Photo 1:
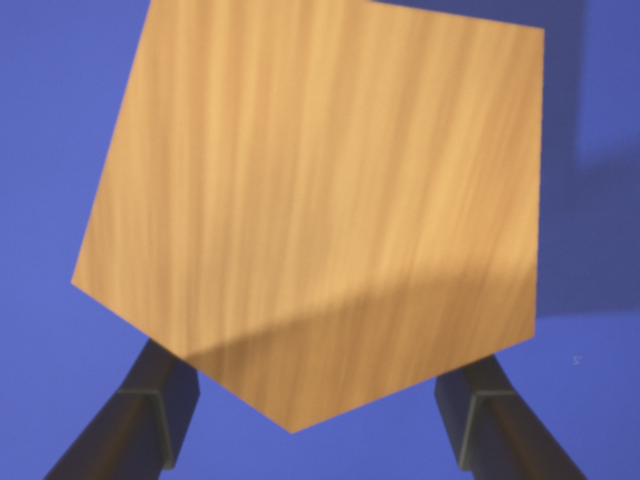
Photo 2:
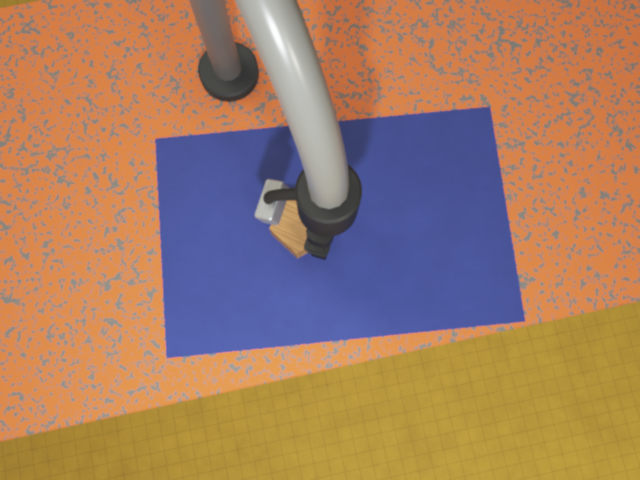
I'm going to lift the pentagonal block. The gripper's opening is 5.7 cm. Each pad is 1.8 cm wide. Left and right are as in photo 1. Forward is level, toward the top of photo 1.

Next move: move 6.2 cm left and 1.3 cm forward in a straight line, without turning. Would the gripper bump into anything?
Yes
